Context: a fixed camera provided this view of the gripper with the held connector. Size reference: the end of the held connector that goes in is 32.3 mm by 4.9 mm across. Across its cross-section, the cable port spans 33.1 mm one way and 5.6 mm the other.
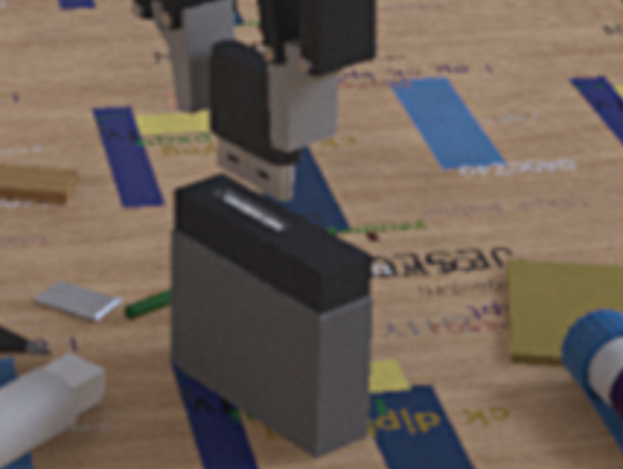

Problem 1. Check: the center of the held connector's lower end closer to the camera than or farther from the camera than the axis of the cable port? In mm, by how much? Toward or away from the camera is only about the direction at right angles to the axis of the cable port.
Farther, 0.1 mm
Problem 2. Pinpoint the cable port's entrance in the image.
(252, 209)
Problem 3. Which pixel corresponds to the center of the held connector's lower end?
(254, 181)
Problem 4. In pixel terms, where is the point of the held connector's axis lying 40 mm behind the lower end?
(255, 58)
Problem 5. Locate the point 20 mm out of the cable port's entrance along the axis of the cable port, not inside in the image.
(253, 149)
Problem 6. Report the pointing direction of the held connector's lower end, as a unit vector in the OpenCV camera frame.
[0.01, 0.93, 0.36]
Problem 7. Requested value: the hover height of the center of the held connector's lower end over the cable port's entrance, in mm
9.3 mm
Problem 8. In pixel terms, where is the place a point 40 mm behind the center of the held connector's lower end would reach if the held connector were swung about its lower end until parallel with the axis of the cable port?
(256, 58)
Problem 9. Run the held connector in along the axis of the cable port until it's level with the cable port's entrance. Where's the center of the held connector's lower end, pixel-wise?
(253, 209)
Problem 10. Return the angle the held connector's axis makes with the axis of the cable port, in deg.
0 degrees
